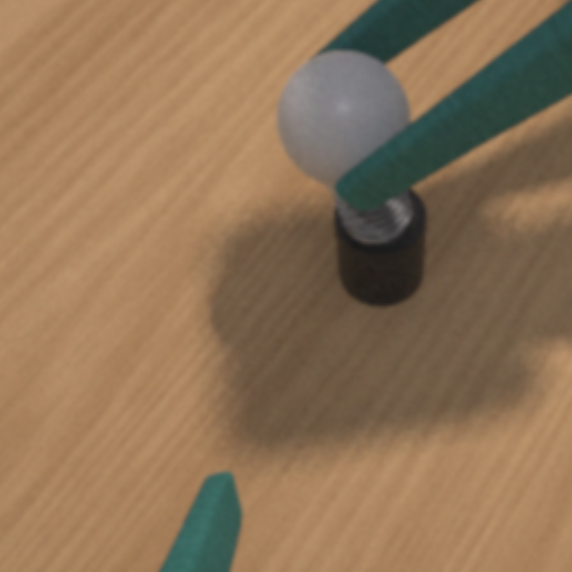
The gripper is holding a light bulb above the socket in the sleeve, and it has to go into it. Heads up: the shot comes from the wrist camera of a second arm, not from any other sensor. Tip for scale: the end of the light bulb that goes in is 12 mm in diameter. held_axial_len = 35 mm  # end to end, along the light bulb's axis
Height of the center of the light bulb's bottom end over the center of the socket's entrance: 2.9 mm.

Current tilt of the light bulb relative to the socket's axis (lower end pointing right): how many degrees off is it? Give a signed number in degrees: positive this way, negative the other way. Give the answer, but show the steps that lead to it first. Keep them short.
Lower end at [378, 215]
30 mm back along its center line: [335, 95]
If it were straight, that would be at [375, 91]
The difference has a component of 39.7 px left
At about 7.05 px/mm, that's 39.7 / 7.05 = 5.6 mm
Its top leans asin(5.6 / 30) = 11° that way, so its lower end points right
Answer: 11

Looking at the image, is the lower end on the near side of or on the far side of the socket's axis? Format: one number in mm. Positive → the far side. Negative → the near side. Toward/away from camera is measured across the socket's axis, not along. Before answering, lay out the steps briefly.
Lower end at [378, 215], socket at [380, 215]
Gap along the axis ≈ 2.9 mm
Pushed straight in, it lands at [378, 225]
Its miss has a component of 9.5 px to the near side
Scale that way ≈ 4.77 px/mm
Offset = 9.5 / 4.77 = 2.0 mm
Answer: -2.0
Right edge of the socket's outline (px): [416, 215]
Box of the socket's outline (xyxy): [344, 186, 416, 245]
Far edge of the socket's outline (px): [379, 186]
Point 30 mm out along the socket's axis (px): [377, 95]
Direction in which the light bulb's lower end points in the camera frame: [0.18, 0.50, 0.84]
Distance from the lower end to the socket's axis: 2.0 mm
